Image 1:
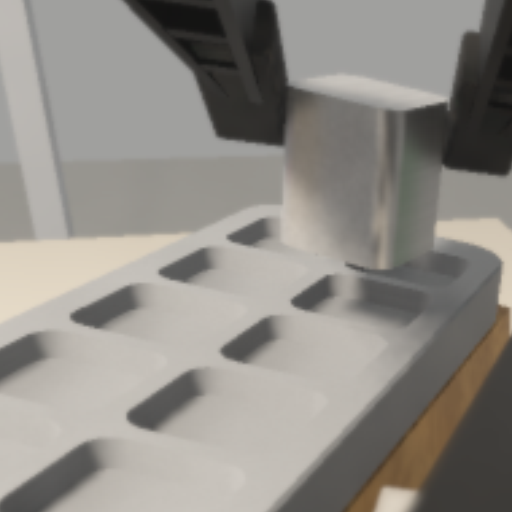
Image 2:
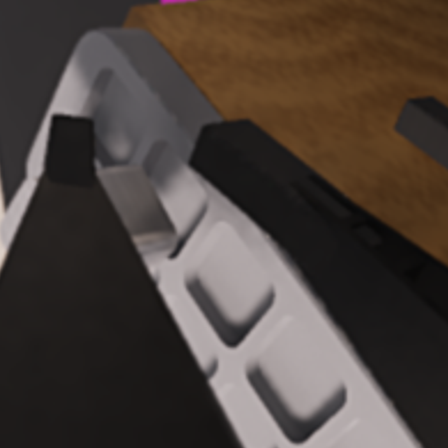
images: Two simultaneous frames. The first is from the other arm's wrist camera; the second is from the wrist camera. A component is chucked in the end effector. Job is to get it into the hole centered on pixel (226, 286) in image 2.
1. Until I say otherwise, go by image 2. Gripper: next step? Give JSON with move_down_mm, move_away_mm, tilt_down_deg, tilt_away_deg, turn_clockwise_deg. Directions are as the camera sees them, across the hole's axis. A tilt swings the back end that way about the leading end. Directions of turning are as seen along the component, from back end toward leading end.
{"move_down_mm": 15.7, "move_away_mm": -9.1, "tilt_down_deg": 0, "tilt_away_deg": 0, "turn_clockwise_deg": -8}
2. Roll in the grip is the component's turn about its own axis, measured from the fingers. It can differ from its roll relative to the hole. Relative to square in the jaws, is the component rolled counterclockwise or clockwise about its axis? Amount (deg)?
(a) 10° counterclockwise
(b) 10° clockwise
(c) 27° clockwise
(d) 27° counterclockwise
c
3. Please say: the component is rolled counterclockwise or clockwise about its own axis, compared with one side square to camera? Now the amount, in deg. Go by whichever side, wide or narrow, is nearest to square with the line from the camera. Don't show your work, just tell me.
26° counterclockwise
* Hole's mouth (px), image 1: x=306, y=346
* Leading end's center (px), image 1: x=359, y=243
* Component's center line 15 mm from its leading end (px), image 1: x=366, y=149
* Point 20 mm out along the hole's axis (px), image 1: x=312, y=216
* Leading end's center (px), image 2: x=135, y=225
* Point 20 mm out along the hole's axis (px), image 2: x=148, y=307
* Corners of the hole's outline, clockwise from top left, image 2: x=222, y=213, x=281, y=294, x=230, y=356, x=178, y=278
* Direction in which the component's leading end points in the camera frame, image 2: [0.82, -0.16, 0.55]
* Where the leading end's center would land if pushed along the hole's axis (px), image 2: x=179, y=216
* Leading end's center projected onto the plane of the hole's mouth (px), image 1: x=355, y=310
